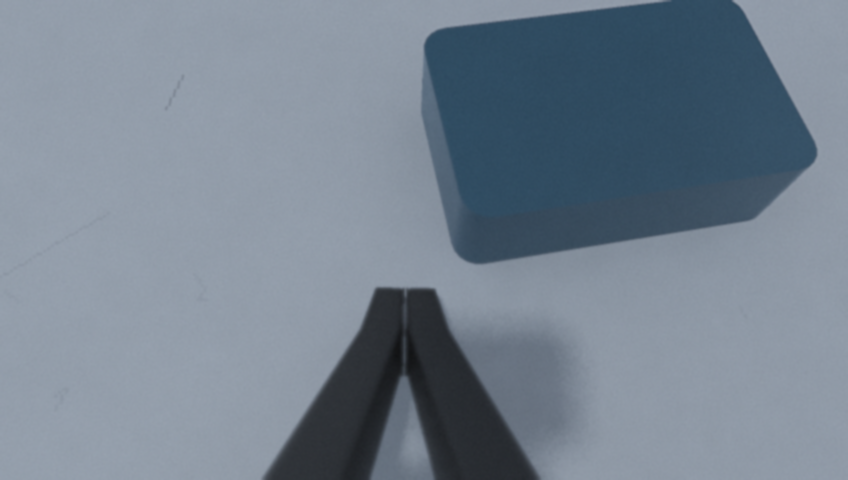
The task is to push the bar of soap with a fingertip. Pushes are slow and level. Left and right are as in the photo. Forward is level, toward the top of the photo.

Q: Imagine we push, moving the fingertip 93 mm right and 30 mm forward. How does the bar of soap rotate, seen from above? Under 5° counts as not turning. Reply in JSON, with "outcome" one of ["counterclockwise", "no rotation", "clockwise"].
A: {"outcome": "no rotation"}

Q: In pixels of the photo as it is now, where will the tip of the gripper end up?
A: [778, 202]

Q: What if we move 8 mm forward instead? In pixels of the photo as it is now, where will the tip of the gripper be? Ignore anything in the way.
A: [405, 279]

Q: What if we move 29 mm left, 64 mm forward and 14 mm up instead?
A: [290, 48]

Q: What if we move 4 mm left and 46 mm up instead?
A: [383, 213]

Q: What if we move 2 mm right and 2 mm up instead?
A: [414, 309]
